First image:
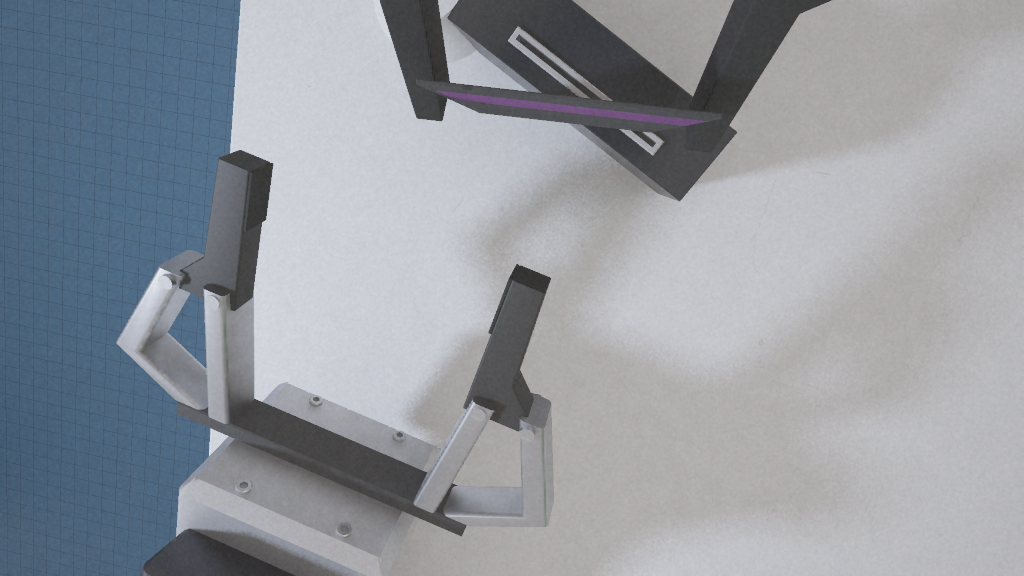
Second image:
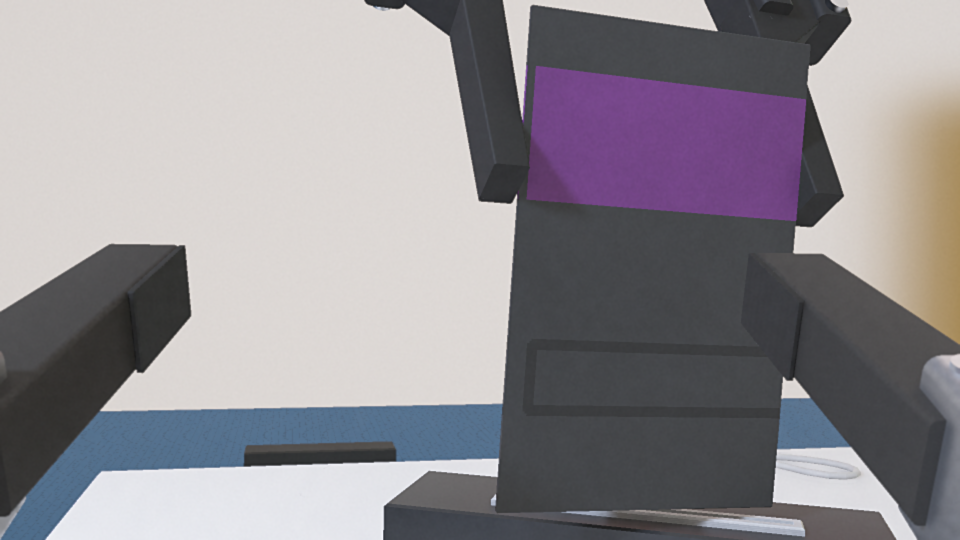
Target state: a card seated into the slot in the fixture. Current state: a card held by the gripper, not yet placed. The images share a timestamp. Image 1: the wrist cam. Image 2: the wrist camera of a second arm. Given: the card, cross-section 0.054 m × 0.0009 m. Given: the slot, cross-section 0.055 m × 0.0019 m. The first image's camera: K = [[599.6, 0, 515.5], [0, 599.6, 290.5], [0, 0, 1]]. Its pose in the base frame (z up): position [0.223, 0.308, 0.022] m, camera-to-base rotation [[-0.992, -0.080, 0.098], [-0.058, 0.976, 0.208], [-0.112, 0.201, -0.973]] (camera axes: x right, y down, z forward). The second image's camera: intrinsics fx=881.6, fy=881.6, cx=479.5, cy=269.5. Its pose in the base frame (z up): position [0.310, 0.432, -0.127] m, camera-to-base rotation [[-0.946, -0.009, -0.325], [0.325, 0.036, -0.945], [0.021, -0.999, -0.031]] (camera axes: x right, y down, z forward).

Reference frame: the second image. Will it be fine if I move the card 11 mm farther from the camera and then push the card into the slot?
No. Tilt the card's upper end 3° left, pivoting on its tip. Roll it 31° clockwise, as seen from its upper end. Then make that move, and guide it straight in.
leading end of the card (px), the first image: [564, 121]
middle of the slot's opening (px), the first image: [586, 91]
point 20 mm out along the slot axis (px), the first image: [586, 82]
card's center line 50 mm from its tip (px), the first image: [565, 111]
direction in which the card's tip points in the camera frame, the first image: [0.07, -0.23, 0.97]
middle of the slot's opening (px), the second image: [642, 508]
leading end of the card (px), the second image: [639, 509]
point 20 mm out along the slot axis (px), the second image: [644, 404]
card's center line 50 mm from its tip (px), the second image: [661, 230]
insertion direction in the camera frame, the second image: [-0.02, 1.00, 0.03]
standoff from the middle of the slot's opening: 3 mm
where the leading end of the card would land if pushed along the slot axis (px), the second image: [639, 526]
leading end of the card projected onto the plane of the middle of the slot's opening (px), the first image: [564, 122]
